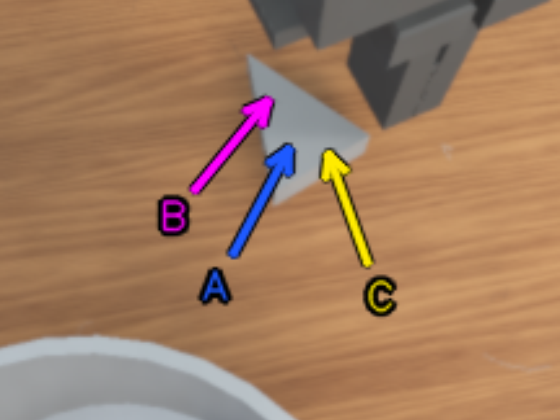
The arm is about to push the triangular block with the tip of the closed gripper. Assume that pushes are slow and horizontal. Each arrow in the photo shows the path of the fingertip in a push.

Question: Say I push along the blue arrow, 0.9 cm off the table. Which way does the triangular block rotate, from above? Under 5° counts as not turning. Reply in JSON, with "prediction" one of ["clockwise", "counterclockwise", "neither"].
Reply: {"prediction": "counterclockwise"}
